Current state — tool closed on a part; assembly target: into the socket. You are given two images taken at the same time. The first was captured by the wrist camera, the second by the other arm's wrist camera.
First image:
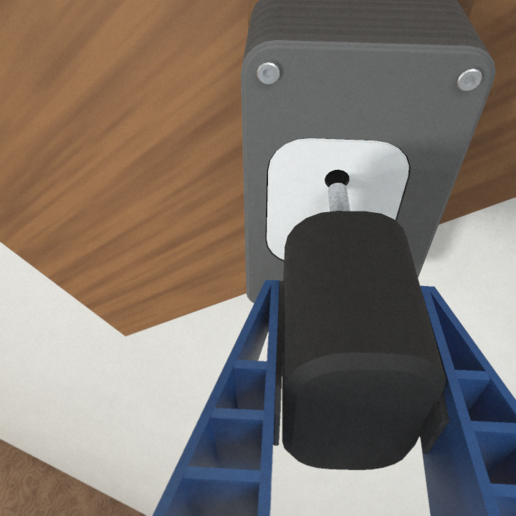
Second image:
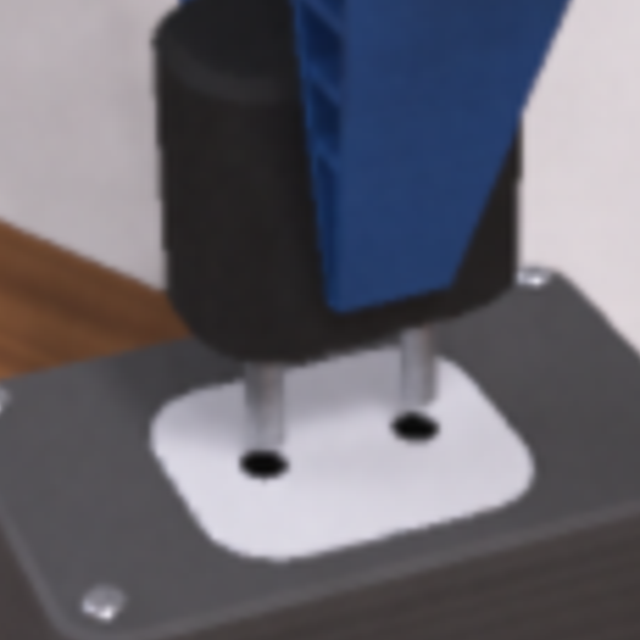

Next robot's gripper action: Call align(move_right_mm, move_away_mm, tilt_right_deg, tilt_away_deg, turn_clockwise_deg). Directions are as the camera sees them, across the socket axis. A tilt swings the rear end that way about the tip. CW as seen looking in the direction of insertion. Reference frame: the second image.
align(-0.2, -0.1, 3, 0, 1)

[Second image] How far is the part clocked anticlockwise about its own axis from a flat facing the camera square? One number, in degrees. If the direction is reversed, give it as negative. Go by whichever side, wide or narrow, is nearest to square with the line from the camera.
25.2
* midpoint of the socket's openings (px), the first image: (332, 210)
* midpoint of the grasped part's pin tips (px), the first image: (332, 221)
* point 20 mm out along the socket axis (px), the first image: (336, 271)
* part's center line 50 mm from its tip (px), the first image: (355, 413)
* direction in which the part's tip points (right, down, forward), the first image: [0.03, -0.71, 0.70]
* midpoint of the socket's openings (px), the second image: (340, 445)
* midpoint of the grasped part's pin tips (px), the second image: (343, 420)
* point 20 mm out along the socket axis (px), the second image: (347, 301)
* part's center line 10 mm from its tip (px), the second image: (342, 348)
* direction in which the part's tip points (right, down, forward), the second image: [0.05, 0.84, 0.54]
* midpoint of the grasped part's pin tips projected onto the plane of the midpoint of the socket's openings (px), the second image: (342, 445)
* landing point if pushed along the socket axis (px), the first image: (332, 211)

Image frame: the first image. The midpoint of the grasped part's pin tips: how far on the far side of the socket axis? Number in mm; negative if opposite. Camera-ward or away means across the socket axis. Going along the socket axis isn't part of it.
0.3
